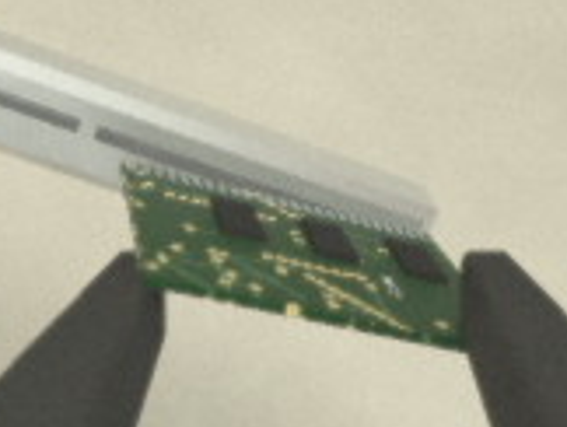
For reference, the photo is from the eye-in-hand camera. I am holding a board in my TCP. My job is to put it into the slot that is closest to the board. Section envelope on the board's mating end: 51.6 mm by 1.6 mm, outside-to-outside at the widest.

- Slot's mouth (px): (252, 188)
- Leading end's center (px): (279, 202)
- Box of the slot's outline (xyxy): [93, 125, 404, 248]
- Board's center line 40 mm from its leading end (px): (341, 316)
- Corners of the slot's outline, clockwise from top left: (98, 125), (404, 235), (399, 248), (93, 139)
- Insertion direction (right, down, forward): [-0.08, -0.26, 0.96]
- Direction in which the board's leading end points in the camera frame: [-0.21, -0.32, 0.93]
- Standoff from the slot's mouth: 4.0 mm
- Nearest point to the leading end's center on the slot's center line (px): (253, 195)
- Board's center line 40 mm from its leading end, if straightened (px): (299, 300)
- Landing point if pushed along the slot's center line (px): (278, 195)
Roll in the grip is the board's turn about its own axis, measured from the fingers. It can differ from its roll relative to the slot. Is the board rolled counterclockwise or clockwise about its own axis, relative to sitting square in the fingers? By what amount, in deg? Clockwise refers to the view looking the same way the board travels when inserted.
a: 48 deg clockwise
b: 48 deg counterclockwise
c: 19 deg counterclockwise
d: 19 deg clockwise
d
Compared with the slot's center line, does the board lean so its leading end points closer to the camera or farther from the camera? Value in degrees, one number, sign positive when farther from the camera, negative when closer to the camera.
-5
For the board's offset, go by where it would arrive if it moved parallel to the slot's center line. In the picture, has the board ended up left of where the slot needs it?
No
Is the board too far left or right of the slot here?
right
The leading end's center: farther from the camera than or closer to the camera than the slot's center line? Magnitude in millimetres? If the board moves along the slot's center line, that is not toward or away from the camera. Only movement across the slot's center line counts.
Farther, 1.8 mm
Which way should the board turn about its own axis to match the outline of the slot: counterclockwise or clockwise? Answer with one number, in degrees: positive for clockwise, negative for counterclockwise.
4
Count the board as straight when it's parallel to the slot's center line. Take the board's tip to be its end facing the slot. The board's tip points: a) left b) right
a
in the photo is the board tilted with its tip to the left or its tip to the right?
left
